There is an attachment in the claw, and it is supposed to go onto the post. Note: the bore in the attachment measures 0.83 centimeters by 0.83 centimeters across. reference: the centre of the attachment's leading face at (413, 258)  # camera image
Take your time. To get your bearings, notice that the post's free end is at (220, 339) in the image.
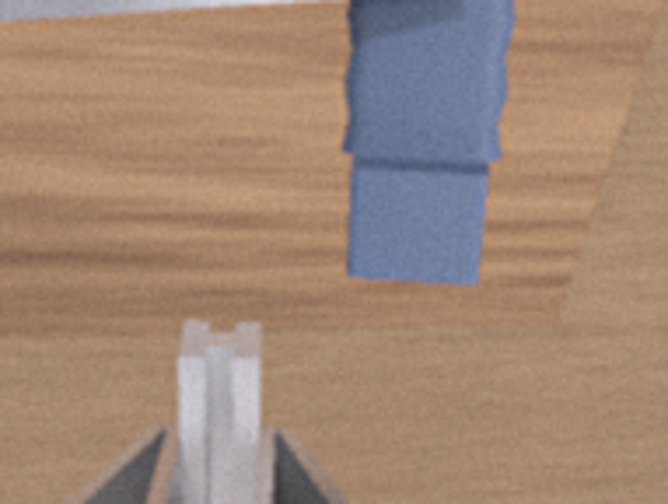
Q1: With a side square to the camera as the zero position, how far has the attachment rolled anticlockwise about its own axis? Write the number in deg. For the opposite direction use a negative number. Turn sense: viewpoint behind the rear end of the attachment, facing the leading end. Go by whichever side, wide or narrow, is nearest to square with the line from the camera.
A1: 0.1
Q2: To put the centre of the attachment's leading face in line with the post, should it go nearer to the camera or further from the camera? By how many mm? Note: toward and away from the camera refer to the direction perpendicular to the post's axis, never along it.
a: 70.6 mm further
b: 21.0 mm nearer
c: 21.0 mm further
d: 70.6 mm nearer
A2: b
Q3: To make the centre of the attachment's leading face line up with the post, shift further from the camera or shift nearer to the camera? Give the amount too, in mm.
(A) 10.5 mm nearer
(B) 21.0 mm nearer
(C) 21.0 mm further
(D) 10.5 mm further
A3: B
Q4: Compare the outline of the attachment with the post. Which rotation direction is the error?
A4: Clockwise
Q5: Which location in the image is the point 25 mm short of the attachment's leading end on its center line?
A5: (429, 36)
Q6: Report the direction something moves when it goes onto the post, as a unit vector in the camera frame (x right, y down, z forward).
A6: [-0.02, 0.84, 0.53]
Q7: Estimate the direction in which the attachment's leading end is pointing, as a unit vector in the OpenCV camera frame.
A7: [-0.02, 0.86, 0.50]
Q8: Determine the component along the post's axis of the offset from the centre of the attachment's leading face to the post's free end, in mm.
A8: 0.5 mm
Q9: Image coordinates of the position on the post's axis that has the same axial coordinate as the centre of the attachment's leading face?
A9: (220, 335)
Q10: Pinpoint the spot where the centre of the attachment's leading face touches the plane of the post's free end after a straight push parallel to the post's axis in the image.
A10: (413, 262)
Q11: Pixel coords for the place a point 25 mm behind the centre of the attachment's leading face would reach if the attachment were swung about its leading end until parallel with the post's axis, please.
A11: (430, 38)
